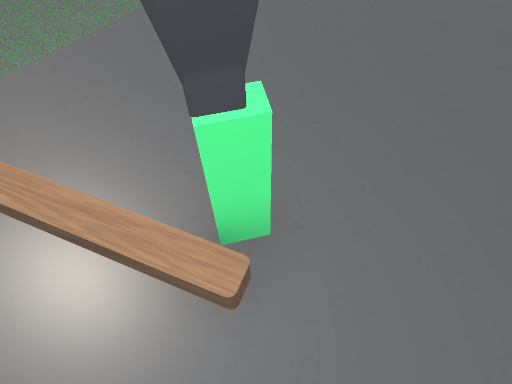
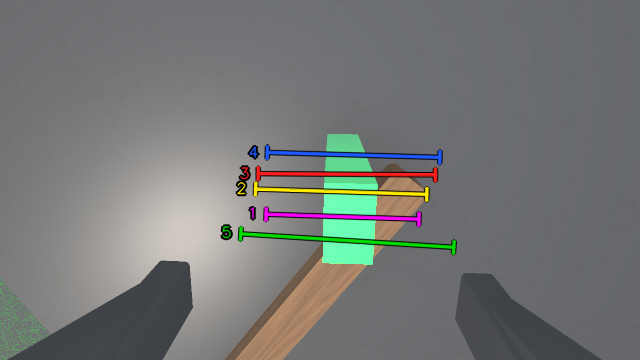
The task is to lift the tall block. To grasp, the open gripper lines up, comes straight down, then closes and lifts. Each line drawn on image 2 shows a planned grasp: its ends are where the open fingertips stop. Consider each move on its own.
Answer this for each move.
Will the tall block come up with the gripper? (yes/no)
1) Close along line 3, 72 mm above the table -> yes
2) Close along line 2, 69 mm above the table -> yes
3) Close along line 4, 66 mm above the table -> yes
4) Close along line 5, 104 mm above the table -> no
